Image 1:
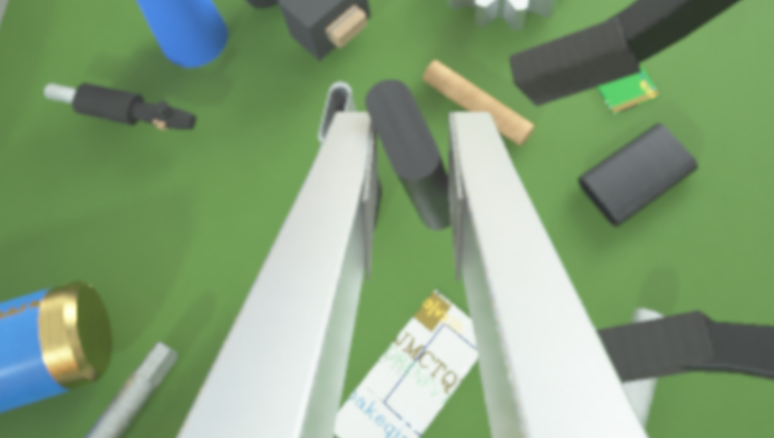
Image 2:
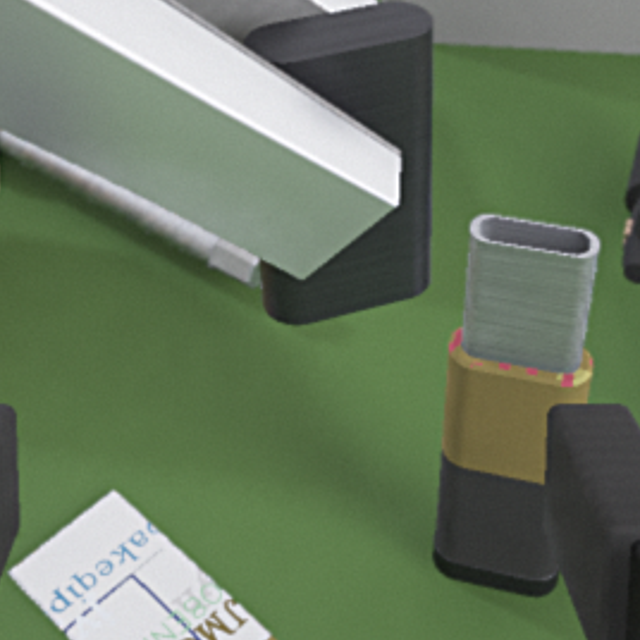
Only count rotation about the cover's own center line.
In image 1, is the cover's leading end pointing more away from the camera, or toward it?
Away
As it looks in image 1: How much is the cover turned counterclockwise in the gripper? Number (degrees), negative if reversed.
24
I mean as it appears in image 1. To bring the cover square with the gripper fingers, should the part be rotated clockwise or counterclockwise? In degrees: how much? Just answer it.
Clockwise, 24°
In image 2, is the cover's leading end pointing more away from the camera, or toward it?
Away
